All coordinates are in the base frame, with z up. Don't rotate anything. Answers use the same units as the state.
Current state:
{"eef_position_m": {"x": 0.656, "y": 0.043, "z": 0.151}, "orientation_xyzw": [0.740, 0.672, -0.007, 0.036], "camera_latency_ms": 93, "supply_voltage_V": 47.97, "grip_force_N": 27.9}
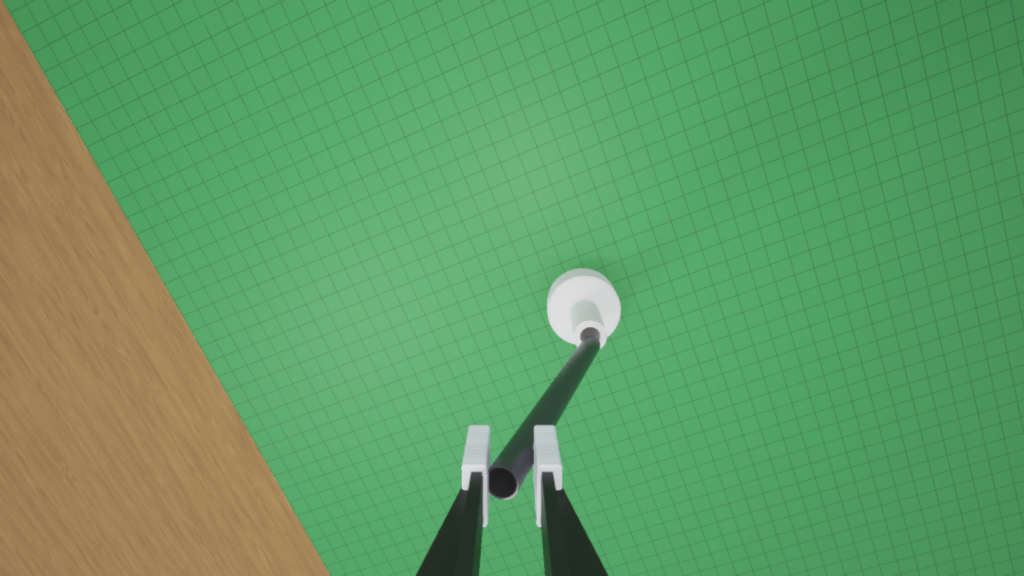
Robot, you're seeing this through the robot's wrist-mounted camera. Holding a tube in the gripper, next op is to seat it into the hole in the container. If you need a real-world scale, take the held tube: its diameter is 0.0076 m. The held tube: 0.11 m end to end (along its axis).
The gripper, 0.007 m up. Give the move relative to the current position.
{"x": 0.000, "y": 0.000, "z": 0.007}
